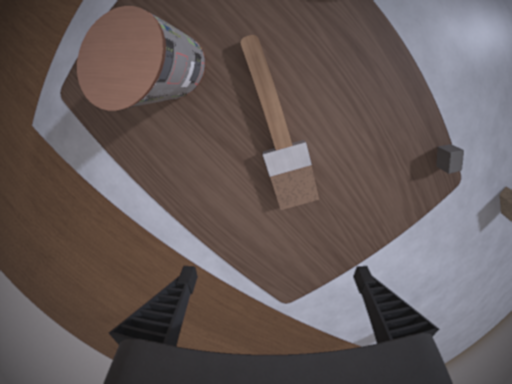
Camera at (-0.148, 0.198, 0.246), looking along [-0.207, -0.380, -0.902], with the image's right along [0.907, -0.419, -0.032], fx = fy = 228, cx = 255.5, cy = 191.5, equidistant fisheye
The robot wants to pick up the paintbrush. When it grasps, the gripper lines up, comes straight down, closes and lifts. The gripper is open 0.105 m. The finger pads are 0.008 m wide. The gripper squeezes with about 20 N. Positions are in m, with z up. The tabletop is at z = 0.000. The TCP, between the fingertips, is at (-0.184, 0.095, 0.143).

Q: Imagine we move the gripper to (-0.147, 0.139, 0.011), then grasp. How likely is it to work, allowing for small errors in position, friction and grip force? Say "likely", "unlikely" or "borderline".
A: borderline
